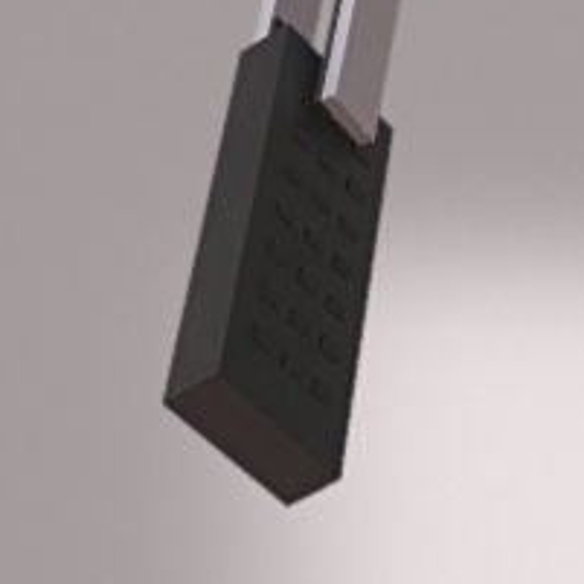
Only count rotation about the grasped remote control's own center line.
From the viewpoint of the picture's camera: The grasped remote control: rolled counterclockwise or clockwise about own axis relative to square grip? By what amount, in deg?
Counterclockwise, 5.9°
